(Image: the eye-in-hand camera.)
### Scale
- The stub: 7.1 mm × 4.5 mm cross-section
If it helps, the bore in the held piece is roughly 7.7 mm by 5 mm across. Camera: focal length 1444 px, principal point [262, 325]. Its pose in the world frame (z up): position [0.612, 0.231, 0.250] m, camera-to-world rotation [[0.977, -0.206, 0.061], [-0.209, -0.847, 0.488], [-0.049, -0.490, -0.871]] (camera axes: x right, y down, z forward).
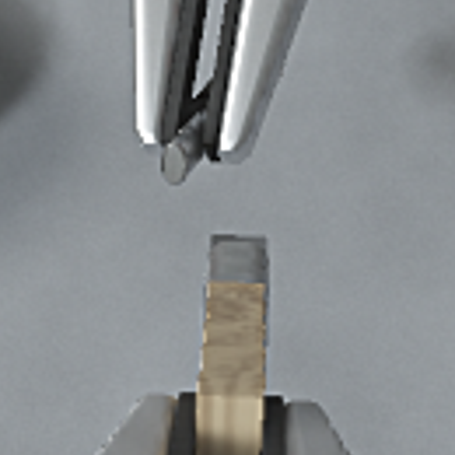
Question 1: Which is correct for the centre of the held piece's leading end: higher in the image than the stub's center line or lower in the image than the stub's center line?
Lower
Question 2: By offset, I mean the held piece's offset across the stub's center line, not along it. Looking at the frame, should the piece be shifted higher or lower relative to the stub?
Higher
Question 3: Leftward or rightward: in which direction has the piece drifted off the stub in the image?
Rightward
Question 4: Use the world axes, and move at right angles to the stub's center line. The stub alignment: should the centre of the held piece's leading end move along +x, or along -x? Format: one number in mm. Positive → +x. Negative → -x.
-7
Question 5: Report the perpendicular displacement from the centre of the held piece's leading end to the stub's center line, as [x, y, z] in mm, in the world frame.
[-6.8, 13.2, 12.3]
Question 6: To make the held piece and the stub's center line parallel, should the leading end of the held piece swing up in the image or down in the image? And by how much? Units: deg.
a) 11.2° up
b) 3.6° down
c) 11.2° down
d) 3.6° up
d
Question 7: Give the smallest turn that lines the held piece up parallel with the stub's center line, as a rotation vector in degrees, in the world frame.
[2, -7, -8]
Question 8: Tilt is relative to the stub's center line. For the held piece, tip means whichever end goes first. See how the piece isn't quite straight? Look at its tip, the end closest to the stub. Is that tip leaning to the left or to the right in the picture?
Left
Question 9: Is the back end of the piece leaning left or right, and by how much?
Right, 10.2°
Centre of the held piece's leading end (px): [237, 271]
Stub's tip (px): [174, 165]
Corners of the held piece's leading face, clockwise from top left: [210, 233], [268, 236], [264, 308], [206, 305]
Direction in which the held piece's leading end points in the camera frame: [0.00, -0.32, 0.95]
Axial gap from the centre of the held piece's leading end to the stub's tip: 1 mm
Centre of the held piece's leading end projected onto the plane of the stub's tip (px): [239, 268]
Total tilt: 10.9°
